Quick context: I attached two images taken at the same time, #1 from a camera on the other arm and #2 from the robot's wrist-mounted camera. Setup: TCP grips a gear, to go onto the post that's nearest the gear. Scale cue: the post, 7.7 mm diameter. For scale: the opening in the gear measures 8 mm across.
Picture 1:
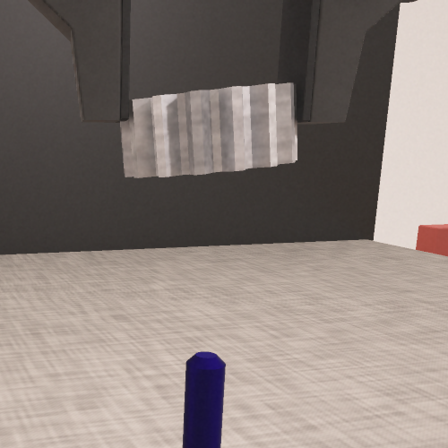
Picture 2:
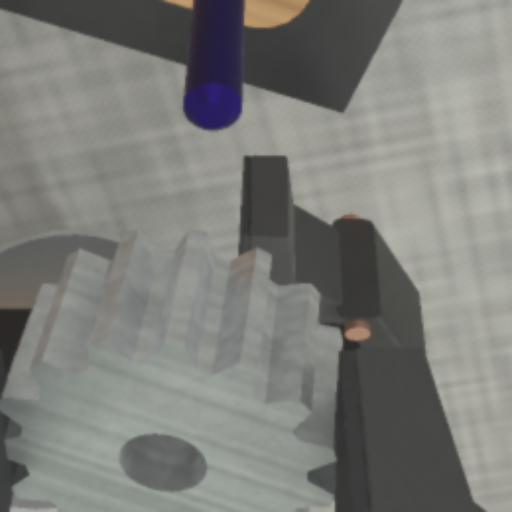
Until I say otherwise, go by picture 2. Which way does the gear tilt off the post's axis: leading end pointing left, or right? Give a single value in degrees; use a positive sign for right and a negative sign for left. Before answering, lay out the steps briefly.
Leading end at [186, 345]
10 mm back along its center line: [168, 434]
If it were straight, that would be at [180, 435]
The difference has a component of 11.5 px left
At about 11.02 px/mm, that's 11.5 / 11.02 = 1.0 mm
Its back end leans asin(1.0 / 10) = 6° that way, so its leading end points right
=> 6
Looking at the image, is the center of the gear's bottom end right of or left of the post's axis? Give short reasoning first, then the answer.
Leading end at [186, 345], post at [212, 115]
Gap along the axis ≈ 35.7 mm
Pushed straight on, it lands at [202, 115]
Its miss has a component of 9.1 px left
Scale that way ≈ 7.85 px/mm
Offset = 9.1 / 7.85 = 1.2 mm
=> left
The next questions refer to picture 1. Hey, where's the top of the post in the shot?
[206, 354]
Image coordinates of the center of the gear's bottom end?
[209, 168]
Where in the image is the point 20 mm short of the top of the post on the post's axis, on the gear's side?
[211, 253]
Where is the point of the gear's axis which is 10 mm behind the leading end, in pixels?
[206, 111]
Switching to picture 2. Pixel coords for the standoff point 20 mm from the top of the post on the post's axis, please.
[205, 229]
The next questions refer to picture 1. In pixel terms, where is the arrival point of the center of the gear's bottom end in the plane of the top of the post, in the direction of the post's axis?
[200, 354]
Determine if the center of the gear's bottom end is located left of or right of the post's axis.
left
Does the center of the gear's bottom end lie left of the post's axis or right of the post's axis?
left
